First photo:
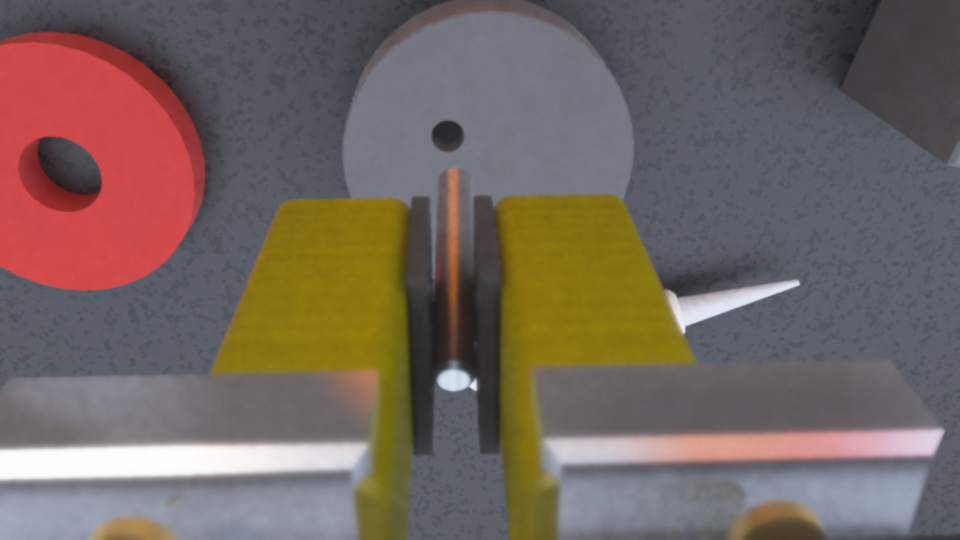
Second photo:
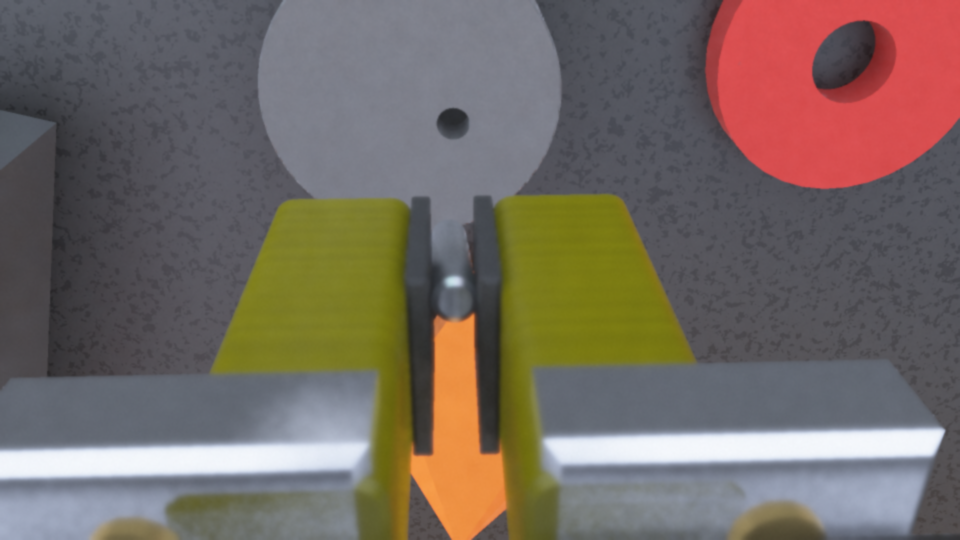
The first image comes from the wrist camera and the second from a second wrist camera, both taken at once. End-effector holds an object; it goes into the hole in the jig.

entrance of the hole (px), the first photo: (447, 136)
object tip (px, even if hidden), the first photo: (455, 179)
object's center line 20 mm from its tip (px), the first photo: (454, 293)
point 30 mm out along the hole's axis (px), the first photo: (448, 215)
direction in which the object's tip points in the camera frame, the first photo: [-0.01, -0.68, 0.73]
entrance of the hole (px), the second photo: (453, 123)
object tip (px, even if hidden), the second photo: (448, 235)
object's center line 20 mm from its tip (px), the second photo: (452, 271)
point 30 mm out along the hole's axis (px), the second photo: (455, 204)
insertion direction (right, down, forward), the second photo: [-0.03, -0.48, 0.88]
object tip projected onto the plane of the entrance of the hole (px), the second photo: (447, 151)
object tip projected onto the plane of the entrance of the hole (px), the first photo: (453, 107)

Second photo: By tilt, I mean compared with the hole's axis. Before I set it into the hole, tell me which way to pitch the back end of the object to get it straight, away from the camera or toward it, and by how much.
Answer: Away from the camera by 15°

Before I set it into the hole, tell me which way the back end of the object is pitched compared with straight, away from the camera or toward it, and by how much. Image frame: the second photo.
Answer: Toward the camera by 15°

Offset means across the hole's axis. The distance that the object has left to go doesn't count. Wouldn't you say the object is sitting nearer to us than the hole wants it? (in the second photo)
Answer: No

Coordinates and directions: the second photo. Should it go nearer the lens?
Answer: Yes

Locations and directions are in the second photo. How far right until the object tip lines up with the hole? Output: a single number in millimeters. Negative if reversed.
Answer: 0.9

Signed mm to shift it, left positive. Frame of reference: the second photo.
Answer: -0.9 mm

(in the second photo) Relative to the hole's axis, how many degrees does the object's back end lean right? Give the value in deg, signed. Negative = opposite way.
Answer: 1

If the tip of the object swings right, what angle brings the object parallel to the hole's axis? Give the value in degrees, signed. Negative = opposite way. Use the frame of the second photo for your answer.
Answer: 1

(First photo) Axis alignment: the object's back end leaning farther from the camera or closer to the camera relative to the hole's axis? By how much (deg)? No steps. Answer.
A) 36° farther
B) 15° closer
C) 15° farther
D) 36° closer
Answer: C

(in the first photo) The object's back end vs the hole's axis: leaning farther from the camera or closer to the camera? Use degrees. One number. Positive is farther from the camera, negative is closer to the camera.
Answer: 15

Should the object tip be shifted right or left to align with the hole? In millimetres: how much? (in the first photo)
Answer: 0.9 mm left

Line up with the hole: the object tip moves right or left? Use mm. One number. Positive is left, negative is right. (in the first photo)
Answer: 0.9

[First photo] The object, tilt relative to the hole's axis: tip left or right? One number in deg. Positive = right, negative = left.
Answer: 1
